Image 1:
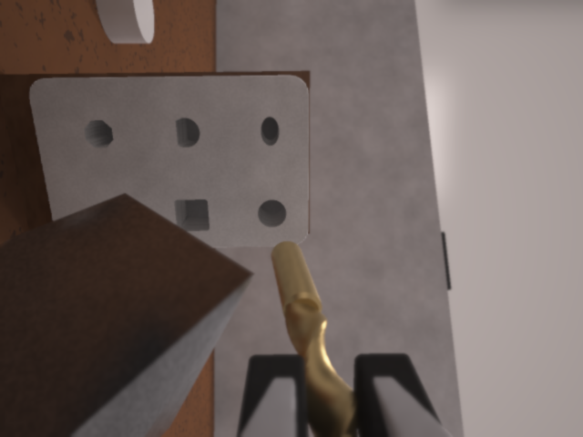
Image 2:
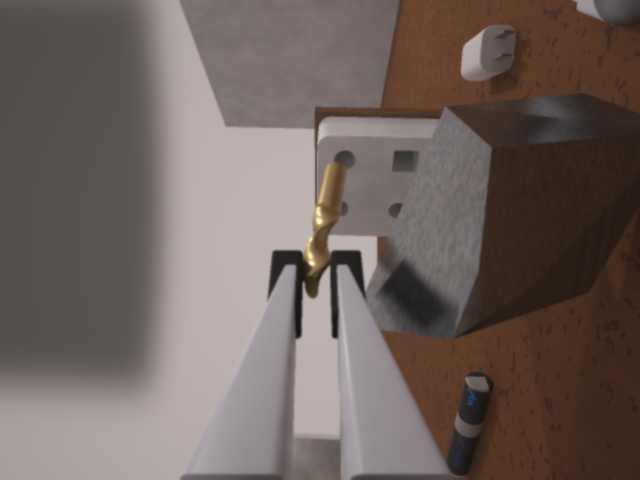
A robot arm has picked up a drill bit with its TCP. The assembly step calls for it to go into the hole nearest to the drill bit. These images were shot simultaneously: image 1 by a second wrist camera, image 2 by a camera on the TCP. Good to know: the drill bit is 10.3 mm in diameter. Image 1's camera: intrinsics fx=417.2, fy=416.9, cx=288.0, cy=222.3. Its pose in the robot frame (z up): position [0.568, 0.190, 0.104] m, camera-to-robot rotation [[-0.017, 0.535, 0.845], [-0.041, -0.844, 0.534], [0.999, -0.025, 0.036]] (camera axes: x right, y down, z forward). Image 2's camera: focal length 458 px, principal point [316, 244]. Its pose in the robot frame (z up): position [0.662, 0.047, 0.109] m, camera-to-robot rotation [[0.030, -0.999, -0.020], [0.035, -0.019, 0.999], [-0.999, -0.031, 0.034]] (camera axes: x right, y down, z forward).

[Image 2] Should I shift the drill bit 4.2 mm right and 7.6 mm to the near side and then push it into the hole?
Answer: Not yet. That move goes the wrong way. Tilt the drill bit's back end 5° right and 4° to the far side, pivoting on its leading end. Shift the drill bit 4.2 mm right and 7.6 mm to the far side. Then slide it straight in.
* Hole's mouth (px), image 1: [272, 213]
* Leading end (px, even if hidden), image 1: [286, 253]
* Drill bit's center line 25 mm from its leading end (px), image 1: [297, 291]
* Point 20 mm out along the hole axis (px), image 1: [272, 230]
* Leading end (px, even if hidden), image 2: [336, 171]
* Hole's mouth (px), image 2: [344, 160]
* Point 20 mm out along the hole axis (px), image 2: [344, 182]
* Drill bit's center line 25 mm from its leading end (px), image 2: [329, 200]
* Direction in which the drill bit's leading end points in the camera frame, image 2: [0.13, -0.60, 0.78]
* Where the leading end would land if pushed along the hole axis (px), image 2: [336, 146]
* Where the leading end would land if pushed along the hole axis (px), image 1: [283, 232]
